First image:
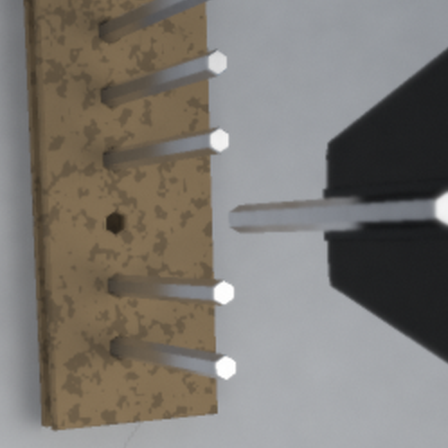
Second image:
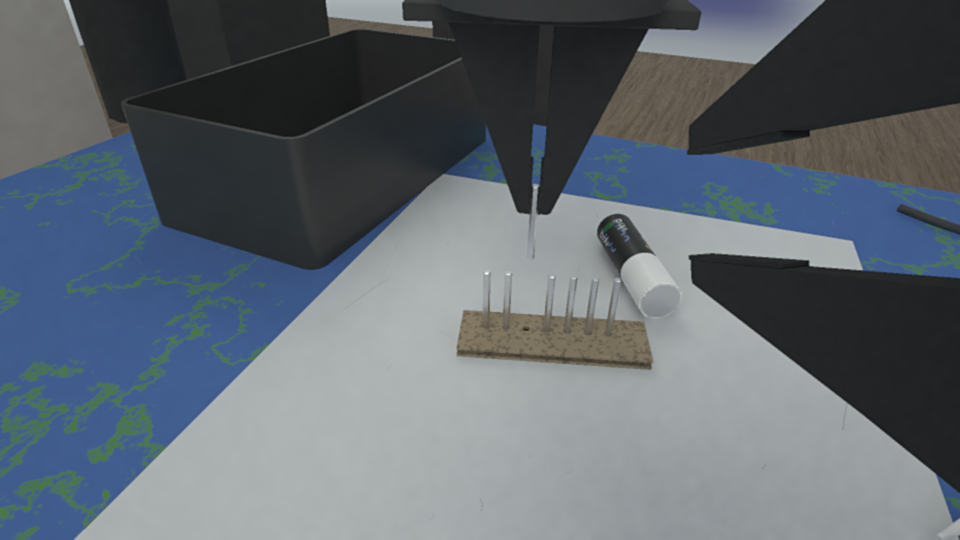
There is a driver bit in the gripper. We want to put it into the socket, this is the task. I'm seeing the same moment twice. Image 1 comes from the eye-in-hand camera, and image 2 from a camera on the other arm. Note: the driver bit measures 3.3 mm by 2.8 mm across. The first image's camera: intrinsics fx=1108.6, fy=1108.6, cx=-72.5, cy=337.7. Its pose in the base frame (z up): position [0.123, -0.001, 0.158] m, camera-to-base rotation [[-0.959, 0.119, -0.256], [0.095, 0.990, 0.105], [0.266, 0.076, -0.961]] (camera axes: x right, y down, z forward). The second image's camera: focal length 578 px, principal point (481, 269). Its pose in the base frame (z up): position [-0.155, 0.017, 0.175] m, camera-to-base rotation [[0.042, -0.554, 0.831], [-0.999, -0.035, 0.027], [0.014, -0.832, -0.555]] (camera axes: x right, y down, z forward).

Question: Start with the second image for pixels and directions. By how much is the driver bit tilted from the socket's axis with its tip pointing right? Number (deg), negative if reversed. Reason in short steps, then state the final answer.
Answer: Tip at (530, 258)
30 mm back along its center line: (535, 194)
If it were straight, that would be at (535, 194)
The difference has a component of 0.0 px right
At about 2.52 px/mm, that's 0.0 / 2.52 = 0.0 mm
Its tail end leans asin(0.0 / 30) = 0° that way
Final answer: 0

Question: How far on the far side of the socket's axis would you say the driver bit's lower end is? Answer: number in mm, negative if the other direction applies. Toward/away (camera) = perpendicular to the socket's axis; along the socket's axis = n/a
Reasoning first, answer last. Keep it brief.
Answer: The second image: tip at (530, 258), socket at (526, 328)
The first image: tip at (238, 219), socket at (116, 222)
Let g be the gap along the axis, d the offset away from the second image's camera, and s the offset to the right in the second image
s ≈ -0.4 mm
In the second image it looks 30.0 mm out along the axis: 0.77 g + 0.63 d = 30.0
In the first image it looks 14.0 mm out along the axis: 0.42 g - 0.91 d + 0.02 s = 14.0
Solving: g = 37.4 mm, d = 1.9 mm
Final answer: 1.9

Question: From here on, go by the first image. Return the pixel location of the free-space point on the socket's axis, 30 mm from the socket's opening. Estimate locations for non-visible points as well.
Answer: (221, 217)

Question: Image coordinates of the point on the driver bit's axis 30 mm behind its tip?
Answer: (416, 210)

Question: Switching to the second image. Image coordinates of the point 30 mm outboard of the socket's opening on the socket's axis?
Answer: (530, 274)

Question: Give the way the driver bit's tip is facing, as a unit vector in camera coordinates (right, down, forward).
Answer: [-0.01, 0.83, 0.56]

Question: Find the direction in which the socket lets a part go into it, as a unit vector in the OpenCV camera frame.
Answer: [-0.01, 0.83, 0.56]

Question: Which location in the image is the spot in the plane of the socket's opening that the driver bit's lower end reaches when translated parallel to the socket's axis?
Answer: (525, 325)

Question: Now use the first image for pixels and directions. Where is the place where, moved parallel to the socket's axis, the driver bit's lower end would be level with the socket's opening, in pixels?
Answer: (104, 226)
